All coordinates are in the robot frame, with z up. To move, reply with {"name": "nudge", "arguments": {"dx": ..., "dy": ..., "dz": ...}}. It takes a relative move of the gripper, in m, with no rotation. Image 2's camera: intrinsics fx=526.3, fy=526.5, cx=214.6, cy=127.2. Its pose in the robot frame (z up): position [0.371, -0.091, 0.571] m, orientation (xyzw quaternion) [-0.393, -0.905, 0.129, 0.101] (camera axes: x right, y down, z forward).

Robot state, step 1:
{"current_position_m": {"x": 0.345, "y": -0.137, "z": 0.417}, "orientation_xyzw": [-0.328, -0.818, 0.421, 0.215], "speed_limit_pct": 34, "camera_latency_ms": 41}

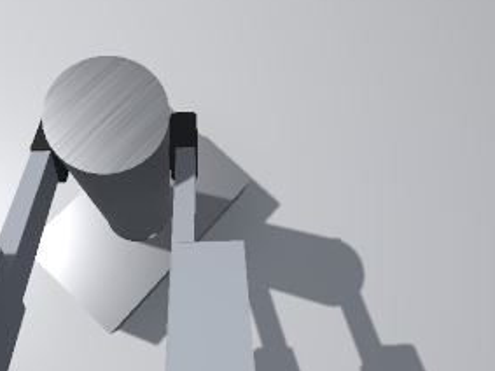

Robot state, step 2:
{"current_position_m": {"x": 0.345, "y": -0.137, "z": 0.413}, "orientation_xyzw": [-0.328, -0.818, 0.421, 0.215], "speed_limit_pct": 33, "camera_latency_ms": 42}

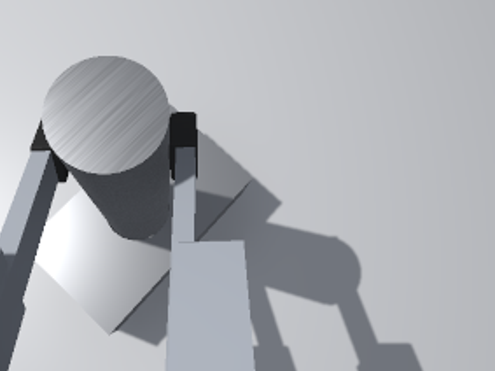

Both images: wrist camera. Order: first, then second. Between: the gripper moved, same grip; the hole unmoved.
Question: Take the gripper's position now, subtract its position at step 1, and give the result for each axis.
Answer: {"x": 0.000, "y": 0.000, "z": -0.004}
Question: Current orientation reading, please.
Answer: [-0.328, -0.818, 0.421, 0.215]
